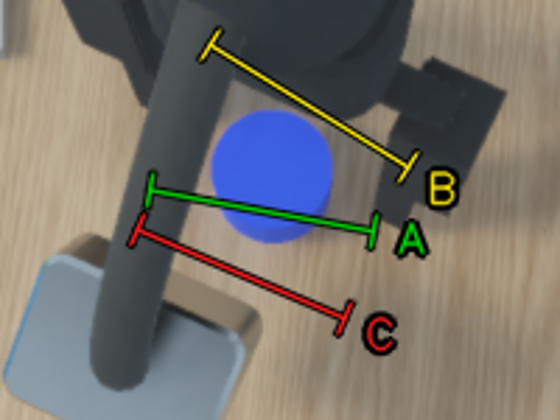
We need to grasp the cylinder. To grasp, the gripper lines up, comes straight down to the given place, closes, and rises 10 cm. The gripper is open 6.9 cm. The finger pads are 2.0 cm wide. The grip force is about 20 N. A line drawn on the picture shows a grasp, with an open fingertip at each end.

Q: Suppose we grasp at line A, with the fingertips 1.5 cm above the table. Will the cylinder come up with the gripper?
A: Yes.
